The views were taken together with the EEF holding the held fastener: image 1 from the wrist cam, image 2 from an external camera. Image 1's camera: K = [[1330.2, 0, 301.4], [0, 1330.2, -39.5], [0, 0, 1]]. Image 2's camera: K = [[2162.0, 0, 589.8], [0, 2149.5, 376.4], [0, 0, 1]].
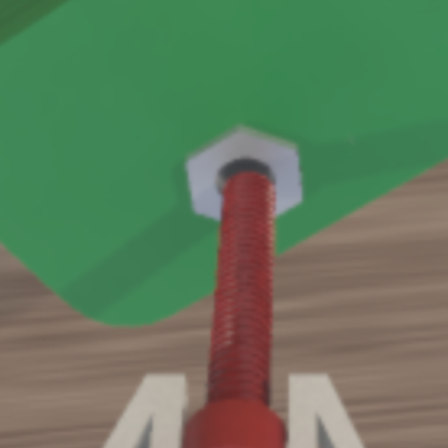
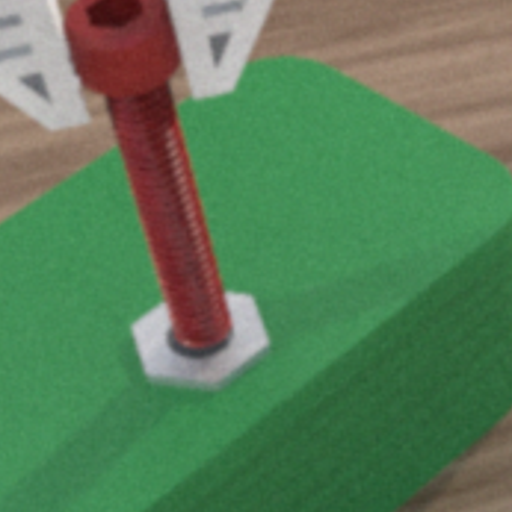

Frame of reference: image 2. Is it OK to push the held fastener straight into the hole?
No. Tilt the held fastener's rear end 3° right, pivoting on its leading end. Then guide it straight in.
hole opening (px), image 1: (245, 181)
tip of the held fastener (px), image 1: (249, 191)
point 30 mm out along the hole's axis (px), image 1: (252, 392)
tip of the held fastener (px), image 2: (203, 327)
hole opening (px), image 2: (200, 334)
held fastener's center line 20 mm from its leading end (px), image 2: (161, 177)
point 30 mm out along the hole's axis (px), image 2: (154, 99)
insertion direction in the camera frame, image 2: [0.00, 0.68, 0.73]
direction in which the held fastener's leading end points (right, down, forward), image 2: [0.06, 0.67, 0.74]
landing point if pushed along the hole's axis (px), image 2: (204, 336)
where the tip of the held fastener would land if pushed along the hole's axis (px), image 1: (248, 184)
